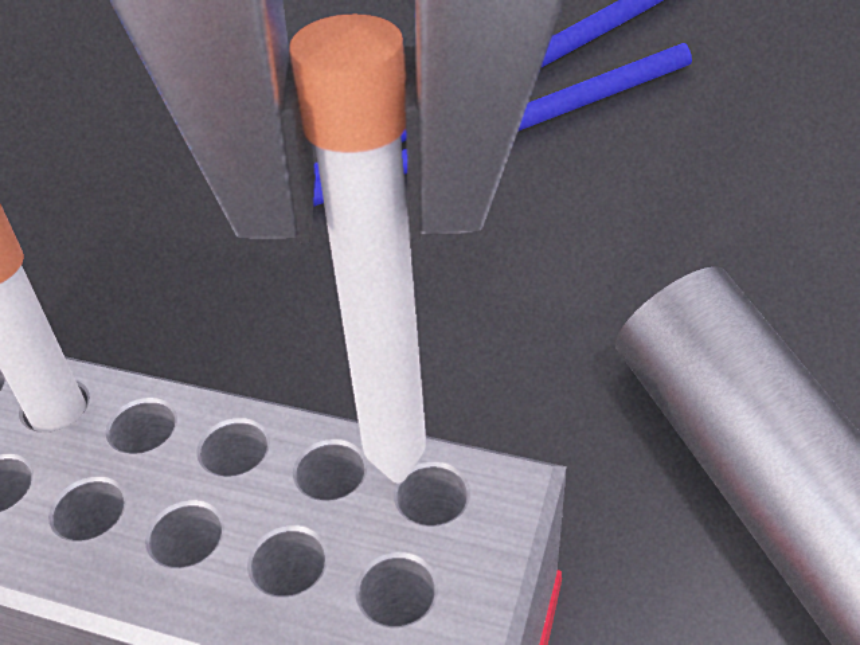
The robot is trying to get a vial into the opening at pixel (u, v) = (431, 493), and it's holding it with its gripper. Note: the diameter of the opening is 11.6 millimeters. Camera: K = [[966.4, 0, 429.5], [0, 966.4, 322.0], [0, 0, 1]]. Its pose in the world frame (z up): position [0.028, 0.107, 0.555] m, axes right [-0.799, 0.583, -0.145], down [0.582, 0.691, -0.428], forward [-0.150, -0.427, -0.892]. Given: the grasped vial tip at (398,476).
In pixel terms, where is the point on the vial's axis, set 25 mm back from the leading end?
(386,377)
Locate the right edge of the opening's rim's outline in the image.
(466,489)
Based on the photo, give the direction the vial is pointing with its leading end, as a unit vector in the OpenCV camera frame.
[0.05, 0.70, 0.71]
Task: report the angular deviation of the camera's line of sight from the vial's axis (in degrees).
35.8 degrees
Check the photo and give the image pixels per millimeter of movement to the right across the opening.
6.1
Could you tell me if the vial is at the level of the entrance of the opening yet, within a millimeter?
yes
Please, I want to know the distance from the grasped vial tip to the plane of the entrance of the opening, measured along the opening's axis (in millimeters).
0 mm
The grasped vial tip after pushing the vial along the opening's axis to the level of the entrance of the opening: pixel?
(398,477)
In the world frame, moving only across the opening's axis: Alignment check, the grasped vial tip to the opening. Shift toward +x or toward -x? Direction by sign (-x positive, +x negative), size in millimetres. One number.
3
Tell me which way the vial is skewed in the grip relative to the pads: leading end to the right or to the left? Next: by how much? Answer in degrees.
right, 2.2 degrees
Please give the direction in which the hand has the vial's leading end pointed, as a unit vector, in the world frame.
[0.26, 0.21, -0.94]
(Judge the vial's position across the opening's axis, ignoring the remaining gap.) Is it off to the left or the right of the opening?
left
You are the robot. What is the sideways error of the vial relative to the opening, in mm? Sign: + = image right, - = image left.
-5 mm
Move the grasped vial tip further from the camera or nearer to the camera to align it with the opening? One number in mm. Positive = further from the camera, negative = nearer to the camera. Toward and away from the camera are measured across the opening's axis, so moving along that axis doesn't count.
-4
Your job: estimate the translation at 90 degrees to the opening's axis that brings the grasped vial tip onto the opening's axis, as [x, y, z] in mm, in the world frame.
[-2.7, 5.9, 0.5]
